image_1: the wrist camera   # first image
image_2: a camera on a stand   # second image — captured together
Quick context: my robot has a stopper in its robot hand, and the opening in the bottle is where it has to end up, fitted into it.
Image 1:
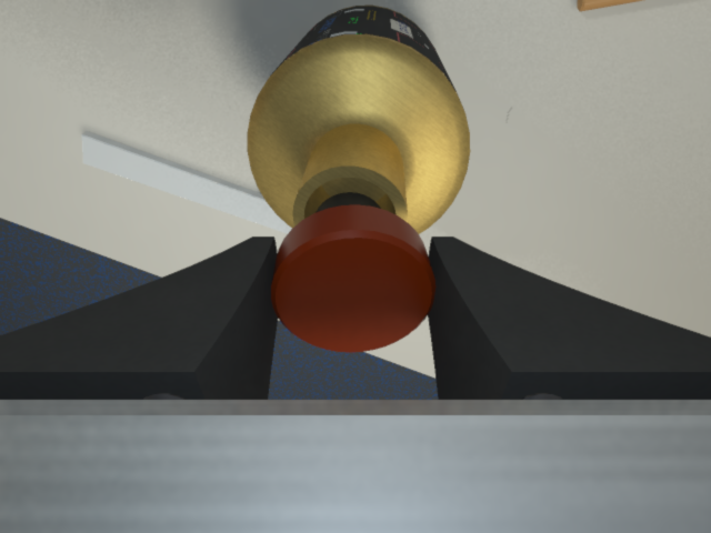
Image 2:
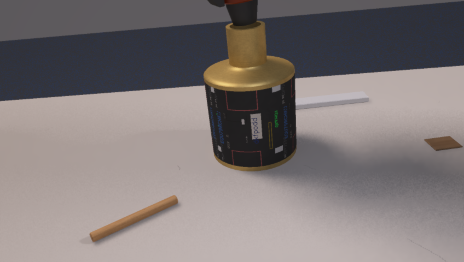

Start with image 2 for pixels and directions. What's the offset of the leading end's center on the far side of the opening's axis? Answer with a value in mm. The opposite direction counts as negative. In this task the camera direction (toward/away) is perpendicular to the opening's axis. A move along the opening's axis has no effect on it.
0.1

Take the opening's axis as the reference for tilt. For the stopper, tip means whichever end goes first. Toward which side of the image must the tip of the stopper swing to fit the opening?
Left

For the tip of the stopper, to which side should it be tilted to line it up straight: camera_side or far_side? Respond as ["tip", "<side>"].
["tip", "camera_side"]

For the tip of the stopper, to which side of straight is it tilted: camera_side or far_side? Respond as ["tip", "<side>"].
["tip", "far_side"]
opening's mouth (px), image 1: (349, 219)
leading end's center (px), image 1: (349, 224)
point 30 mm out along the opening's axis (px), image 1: (340, 299)
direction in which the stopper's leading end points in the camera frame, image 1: [-0.04, -0.63, 0.78]
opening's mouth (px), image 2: (245, 25)
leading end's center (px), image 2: (245, 22)
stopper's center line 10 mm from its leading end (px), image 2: (242, 8)
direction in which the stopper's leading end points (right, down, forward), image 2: [0.18, 0.85, 0.49]
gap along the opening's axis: 2.1 mm
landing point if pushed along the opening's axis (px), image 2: (245, 25)
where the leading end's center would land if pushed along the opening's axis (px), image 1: (349, 219)
